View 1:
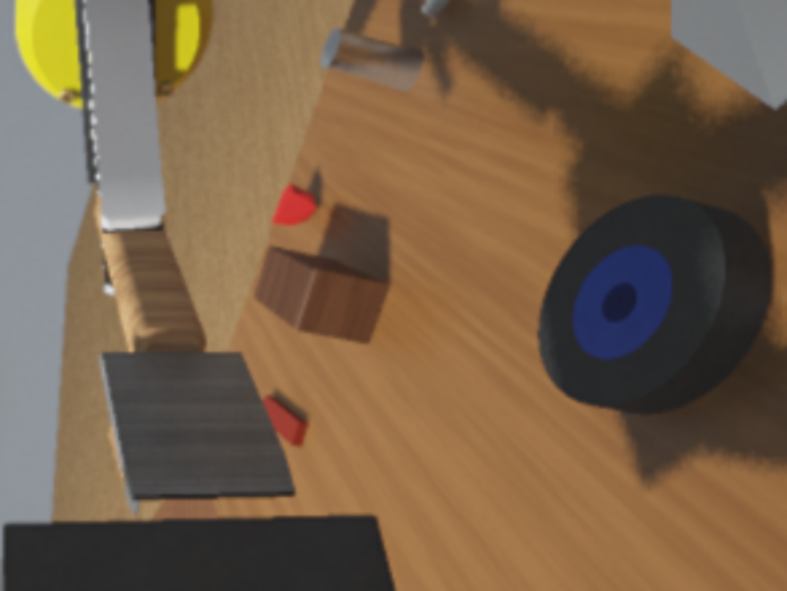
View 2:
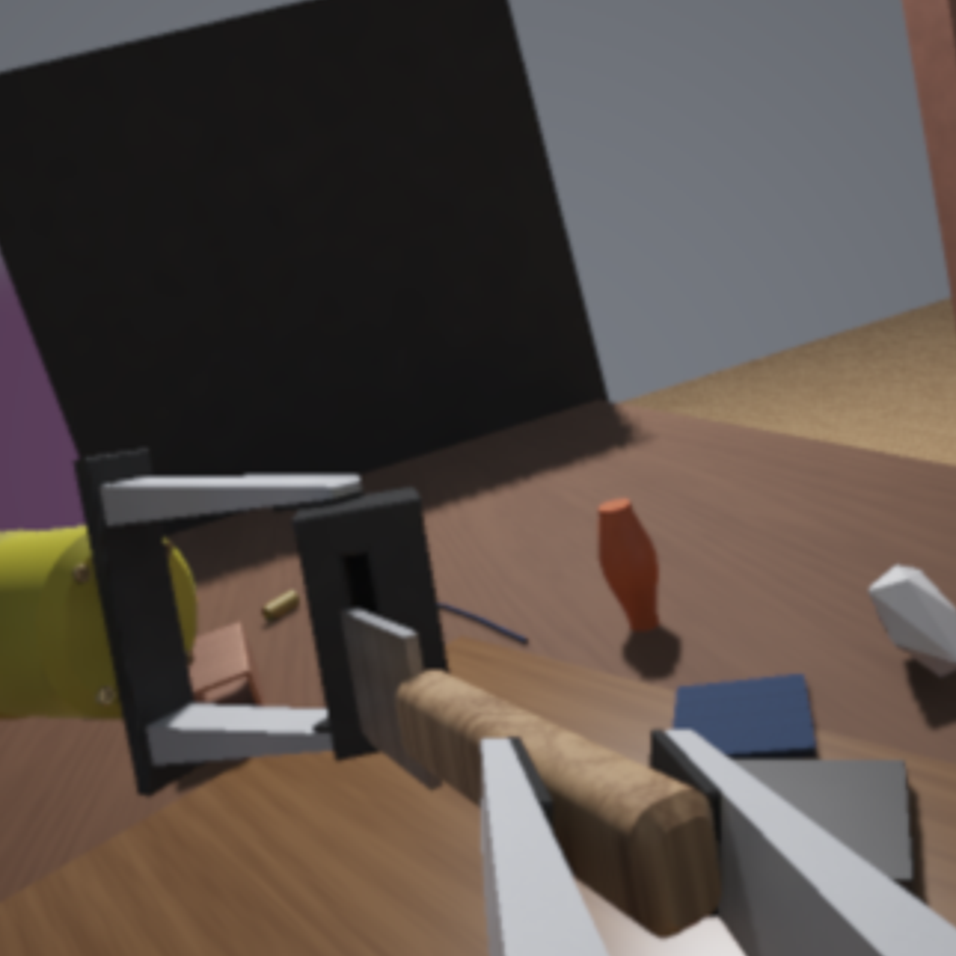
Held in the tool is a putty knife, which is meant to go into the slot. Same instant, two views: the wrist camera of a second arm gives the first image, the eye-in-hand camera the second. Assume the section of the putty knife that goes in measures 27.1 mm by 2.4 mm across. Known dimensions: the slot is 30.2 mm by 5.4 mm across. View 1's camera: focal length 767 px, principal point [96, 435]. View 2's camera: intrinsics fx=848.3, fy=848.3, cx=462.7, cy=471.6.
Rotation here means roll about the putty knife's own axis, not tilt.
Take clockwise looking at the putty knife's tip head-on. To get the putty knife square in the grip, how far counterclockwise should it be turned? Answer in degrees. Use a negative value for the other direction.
+10.1

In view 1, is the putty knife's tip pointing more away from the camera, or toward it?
Toward

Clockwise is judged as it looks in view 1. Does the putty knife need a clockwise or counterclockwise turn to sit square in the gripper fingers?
Counterclockwise

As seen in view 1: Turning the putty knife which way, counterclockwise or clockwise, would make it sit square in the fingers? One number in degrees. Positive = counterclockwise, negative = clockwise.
+10.1
